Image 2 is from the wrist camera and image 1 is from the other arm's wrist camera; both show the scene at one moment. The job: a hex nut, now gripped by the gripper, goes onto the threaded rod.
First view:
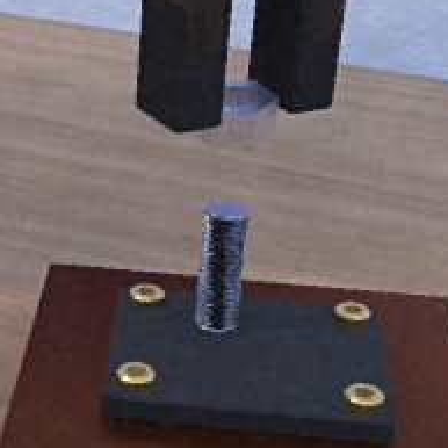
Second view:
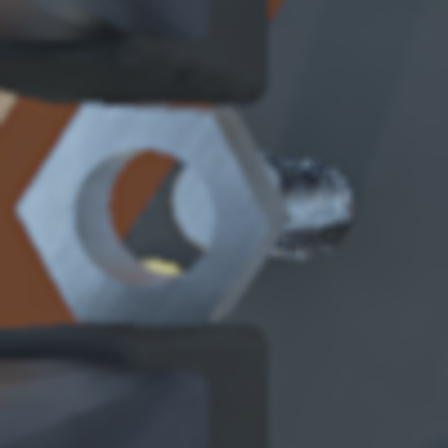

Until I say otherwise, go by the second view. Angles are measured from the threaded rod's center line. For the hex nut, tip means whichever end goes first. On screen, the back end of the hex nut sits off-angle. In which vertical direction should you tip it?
Up
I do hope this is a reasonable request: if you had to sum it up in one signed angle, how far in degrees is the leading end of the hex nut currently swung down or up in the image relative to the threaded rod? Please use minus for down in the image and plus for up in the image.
+6°
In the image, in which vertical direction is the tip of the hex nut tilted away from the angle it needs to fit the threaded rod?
Up
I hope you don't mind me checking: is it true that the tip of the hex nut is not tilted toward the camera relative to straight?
Yes
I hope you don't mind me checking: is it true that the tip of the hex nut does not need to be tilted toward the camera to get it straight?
No
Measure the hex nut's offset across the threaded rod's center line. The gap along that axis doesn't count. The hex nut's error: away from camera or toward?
Toward the camera.
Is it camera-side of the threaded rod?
Yes.
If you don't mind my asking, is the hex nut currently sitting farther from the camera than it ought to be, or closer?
closer
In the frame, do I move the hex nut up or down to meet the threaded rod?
up
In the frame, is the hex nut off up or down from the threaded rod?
down
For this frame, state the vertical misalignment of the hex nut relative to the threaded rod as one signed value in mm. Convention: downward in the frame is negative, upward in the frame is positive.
-1 mm
